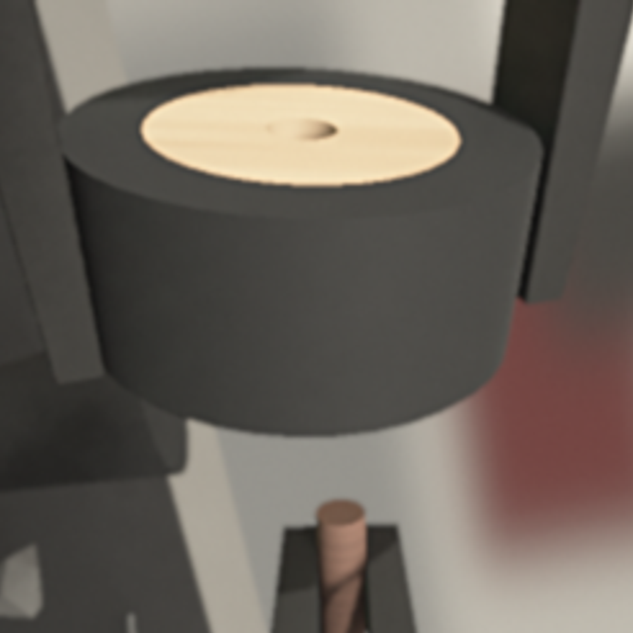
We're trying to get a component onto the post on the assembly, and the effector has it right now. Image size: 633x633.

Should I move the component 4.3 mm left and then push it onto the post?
Not yet. That move goes the wrong way. Tilt the component's rear end 3.5 degrees left and 4.6 degrees to the far side, pivoting on its leading end. Move the component 4.3 mm right. Then push it straight on.
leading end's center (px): (299,328)
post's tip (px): (340,512)
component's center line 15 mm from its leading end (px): (301,198)
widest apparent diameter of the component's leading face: 416 px
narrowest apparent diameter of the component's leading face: 194 px
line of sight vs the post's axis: 57.2 degrees
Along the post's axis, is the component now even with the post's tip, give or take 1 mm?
no
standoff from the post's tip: 26.1 mm
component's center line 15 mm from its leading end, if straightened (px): (292,194)
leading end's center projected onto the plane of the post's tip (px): (309,511)
